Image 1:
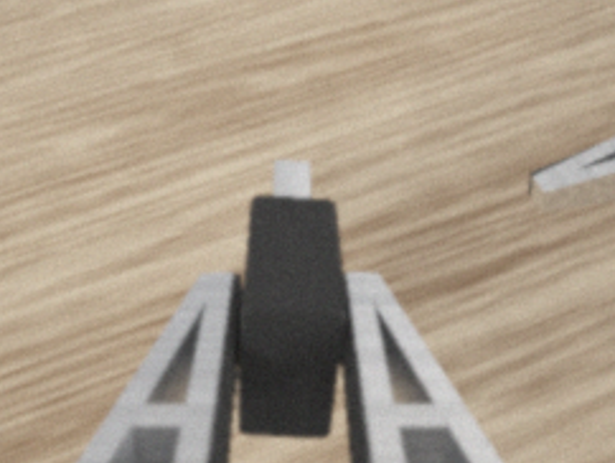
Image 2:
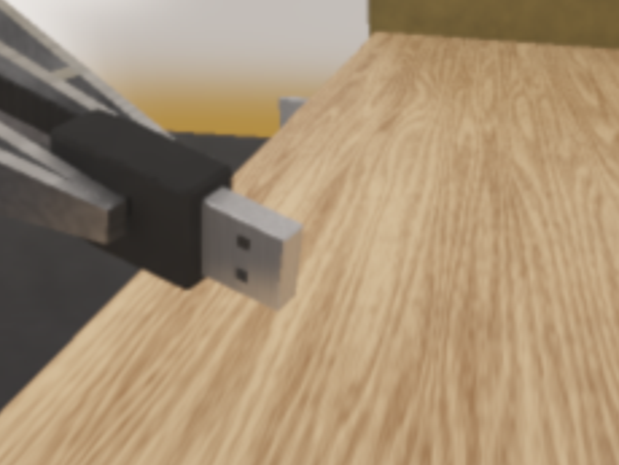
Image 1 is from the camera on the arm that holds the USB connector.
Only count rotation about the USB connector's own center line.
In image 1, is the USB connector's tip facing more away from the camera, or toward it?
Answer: away

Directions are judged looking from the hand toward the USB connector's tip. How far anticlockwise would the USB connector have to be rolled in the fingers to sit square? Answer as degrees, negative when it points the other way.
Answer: 4
